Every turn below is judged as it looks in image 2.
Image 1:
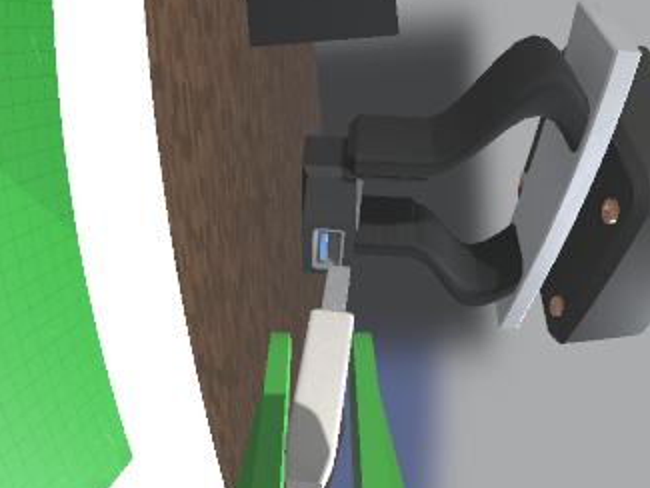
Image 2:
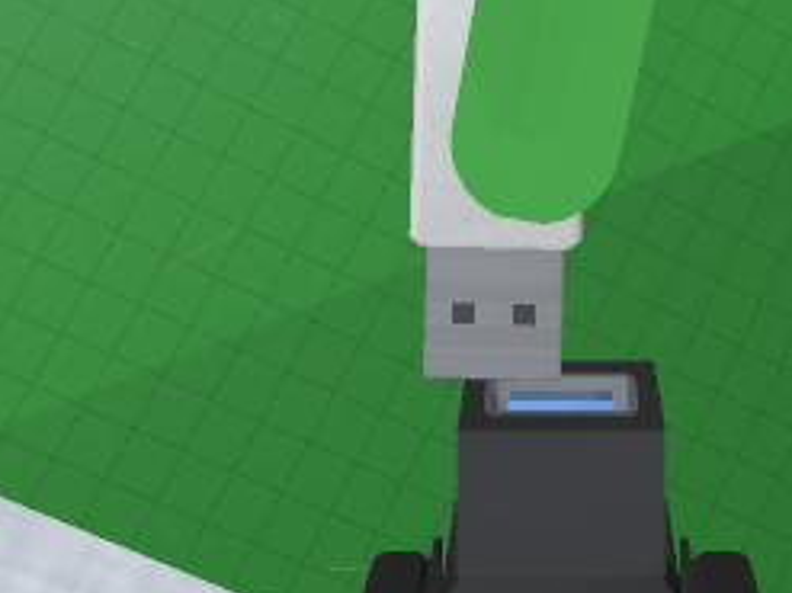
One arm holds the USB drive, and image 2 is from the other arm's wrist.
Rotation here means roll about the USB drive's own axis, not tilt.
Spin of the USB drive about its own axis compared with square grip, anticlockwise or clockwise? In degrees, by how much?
0°
